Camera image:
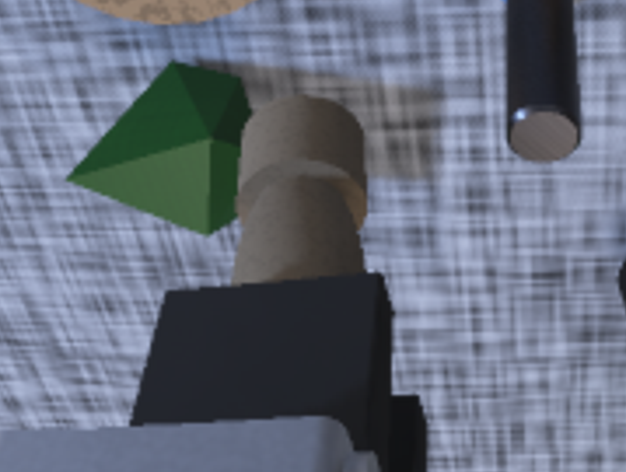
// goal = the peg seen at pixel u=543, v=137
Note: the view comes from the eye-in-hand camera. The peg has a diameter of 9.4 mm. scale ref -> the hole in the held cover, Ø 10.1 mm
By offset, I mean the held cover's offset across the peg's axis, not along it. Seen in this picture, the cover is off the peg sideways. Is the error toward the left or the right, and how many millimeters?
Toward the left, 28 mm
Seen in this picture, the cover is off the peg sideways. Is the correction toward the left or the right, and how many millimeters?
Toward the right, 28 mm
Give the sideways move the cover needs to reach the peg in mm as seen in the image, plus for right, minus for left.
+28 mm
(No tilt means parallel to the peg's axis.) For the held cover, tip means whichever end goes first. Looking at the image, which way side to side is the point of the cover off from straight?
Left
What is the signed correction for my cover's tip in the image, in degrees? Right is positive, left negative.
6°
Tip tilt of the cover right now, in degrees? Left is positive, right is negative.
+6°
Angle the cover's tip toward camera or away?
toward
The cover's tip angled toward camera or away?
away
